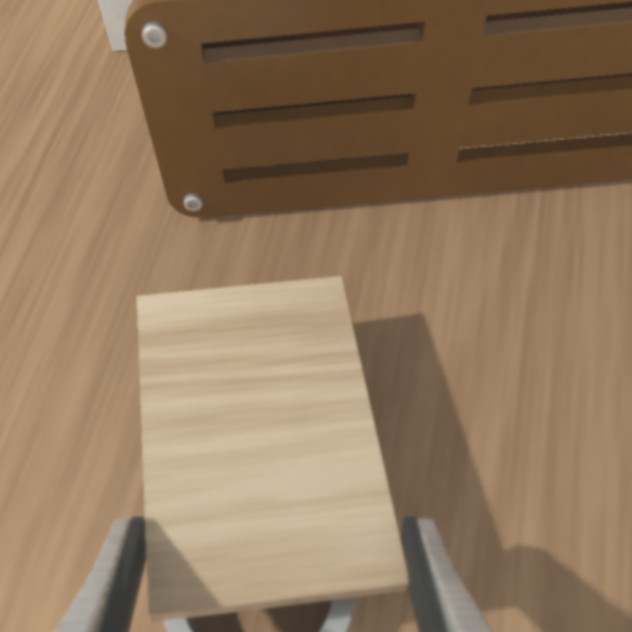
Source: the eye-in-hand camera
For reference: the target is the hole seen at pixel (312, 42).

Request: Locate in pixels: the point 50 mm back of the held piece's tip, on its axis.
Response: [272, 537]
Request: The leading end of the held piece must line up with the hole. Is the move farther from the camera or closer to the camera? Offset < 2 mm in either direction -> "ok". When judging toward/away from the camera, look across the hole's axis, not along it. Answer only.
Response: Closer
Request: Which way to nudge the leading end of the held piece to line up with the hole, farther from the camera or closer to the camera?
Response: Closer
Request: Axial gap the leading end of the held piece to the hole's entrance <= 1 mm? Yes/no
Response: No
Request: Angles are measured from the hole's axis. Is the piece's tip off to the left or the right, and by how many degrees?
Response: The left, 4°
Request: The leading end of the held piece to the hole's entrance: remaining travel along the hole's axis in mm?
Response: 32.1 mm
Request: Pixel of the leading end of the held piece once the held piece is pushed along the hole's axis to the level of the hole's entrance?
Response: [235, 167]
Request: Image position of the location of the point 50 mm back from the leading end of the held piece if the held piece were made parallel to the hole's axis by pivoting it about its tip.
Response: [250, 545]
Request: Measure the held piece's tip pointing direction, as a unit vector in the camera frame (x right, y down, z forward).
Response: [-0.12, -0.86, 0.50]
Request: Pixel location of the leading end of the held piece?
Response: [240, 291]
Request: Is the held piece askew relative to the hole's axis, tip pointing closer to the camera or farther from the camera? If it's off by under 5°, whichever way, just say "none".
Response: none
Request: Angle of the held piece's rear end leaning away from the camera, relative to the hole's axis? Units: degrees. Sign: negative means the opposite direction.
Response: -3
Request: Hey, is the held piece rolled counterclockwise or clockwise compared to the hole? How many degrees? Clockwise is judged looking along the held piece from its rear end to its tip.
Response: Clockwise, 4°
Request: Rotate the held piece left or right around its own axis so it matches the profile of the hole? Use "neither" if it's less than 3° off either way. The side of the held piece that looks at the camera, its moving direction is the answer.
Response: Left
